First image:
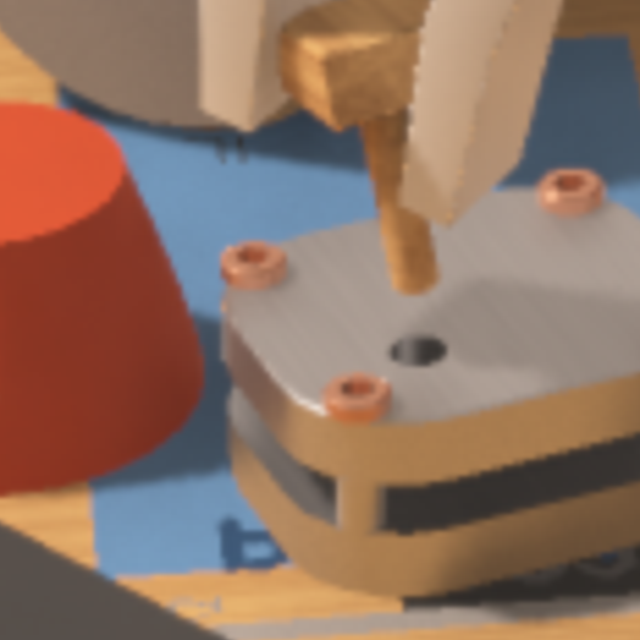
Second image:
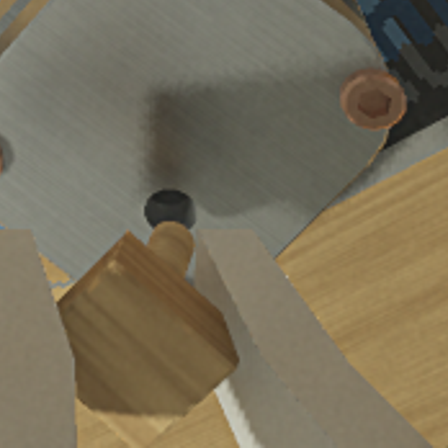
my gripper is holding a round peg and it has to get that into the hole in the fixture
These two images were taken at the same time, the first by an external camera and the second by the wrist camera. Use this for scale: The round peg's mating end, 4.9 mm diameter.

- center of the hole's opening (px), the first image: (418, 351)
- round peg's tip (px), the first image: (417, 288)
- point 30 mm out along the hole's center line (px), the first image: (408, 92)
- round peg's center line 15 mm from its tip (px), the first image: (390, 151)
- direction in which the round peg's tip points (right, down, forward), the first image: [0.16, 0.90, 0.41]
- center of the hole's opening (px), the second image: (170, 212)
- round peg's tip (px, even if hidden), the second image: (173, 239)
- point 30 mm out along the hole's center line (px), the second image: (188, 353)
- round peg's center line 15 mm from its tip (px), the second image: (151, 296)
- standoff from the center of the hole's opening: 7.2 mm
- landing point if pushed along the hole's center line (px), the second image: (170, 208)
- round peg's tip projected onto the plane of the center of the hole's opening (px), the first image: (419, 348)
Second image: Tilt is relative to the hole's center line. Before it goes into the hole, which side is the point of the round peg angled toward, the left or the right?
It's angled toward the right.
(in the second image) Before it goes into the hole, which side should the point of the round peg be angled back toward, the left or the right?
It should be angled back toward the left.
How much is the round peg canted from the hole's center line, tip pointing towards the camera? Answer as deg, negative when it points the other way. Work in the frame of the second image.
-5
